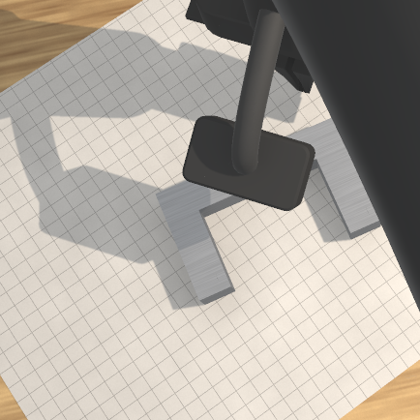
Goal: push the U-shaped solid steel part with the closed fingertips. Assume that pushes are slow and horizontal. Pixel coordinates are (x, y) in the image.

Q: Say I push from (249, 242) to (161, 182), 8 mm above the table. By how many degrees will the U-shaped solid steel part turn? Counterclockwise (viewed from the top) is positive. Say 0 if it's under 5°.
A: -28
